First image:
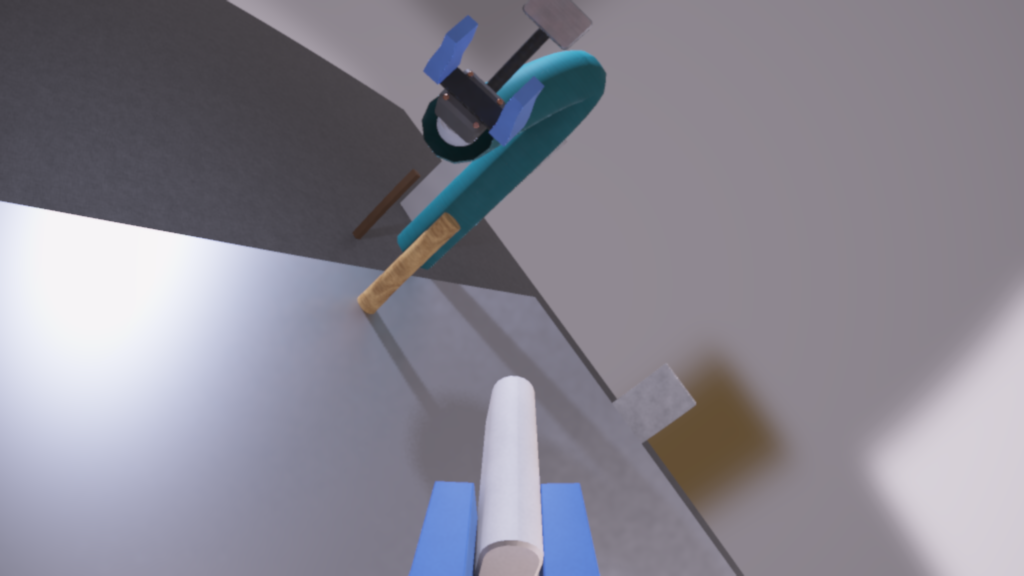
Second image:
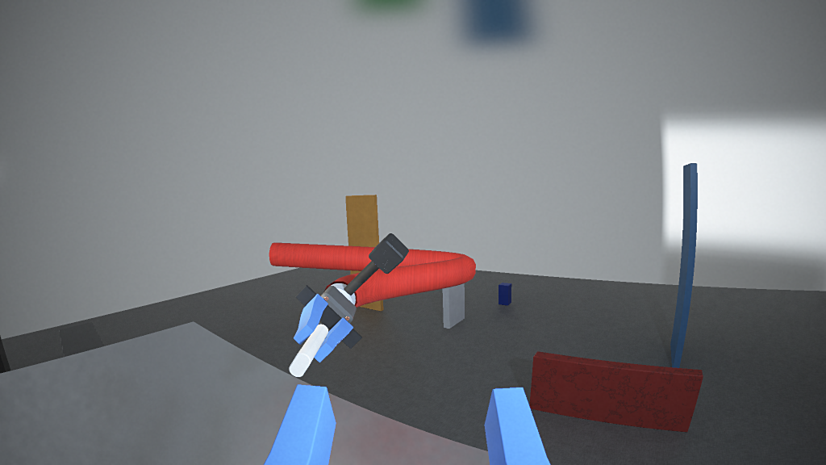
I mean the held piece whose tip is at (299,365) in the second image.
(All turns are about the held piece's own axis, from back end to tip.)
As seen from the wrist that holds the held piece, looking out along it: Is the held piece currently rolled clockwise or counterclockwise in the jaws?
Clockwise
